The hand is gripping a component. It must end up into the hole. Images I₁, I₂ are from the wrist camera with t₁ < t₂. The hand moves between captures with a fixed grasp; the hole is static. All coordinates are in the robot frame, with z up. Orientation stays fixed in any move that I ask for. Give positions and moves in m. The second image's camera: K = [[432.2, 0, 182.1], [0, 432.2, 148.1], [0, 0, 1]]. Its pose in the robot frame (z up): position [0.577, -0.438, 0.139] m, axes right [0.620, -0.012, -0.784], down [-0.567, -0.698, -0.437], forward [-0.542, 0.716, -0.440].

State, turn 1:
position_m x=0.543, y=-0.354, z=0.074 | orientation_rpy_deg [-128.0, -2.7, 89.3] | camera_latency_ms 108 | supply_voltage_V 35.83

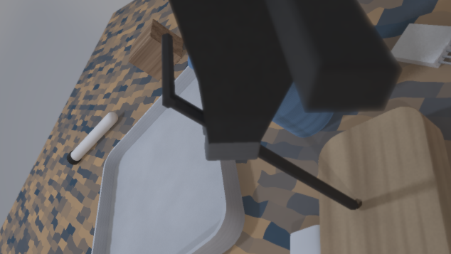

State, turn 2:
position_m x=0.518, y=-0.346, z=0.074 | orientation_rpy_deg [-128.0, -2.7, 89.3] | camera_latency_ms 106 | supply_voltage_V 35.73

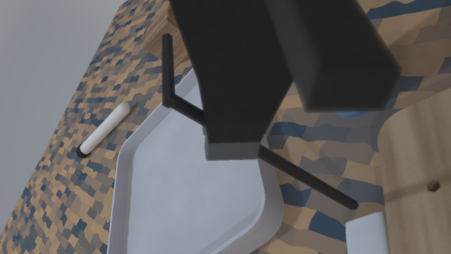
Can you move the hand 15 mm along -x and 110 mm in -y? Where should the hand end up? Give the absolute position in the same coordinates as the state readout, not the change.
x=0.503, y=-0.456, z=0.074
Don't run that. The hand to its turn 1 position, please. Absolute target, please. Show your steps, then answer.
Now at x=0.518, y=-0.346, z=0.074
Move by x=0.025, y=-0.008, z=0.000
x: 0.518 + 0.025 = 0.543
y: -0.346 - 0.008 = -0.354
z: 0.074 + 0.000 = 0.074
Answer: x=0.543, y=-0.354, z=0.074
